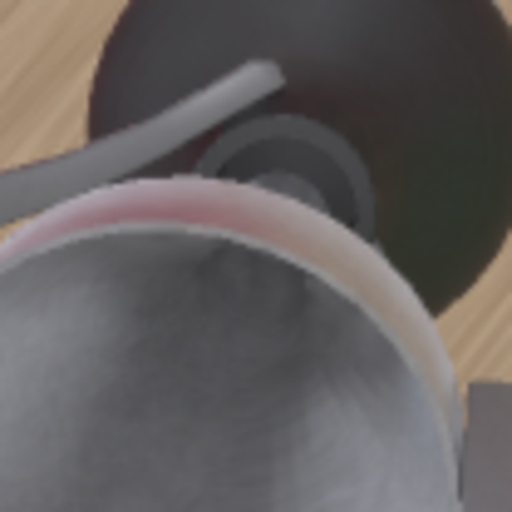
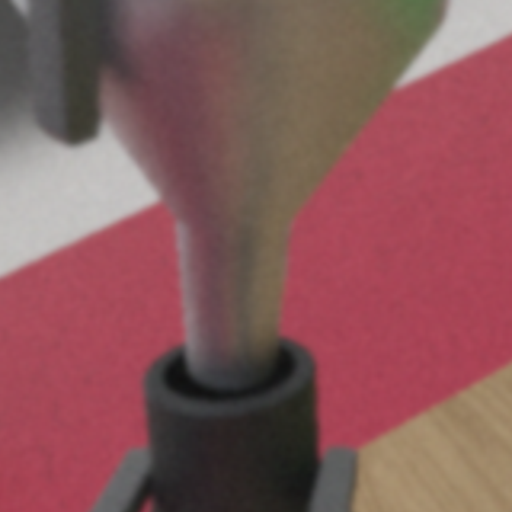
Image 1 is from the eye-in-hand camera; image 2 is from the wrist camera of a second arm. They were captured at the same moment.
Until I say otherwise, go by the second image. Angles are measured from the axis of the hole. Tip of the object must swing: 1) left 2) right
2
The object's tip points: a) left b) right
a
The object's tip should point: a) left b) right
b
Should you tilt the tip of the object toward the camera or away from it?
toward
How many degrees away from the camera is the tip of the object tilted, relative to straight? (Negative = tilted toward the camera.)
8.8°
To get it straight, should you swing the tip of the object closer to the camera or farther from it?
closer
